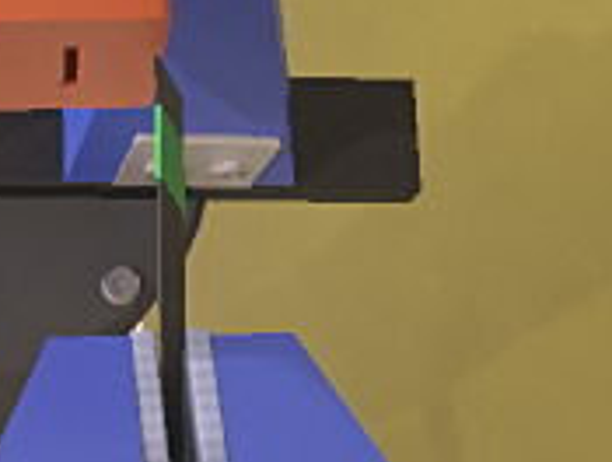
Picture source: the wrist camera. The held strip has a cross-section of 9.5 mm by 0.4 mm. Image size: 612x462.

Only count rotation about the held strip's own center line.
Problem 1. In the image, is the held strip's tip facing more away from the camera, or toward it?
away
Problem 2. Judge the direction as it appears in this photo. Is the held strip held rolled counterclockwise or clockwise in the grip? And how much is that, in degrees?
counterclockwise, 16°
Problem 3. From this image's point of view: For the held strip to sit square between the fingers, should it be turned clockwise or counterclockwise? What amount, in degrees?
clockwise, 16°
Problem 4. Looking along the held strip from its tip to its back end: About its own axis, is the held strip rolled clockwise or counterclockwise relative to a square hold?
clockwise
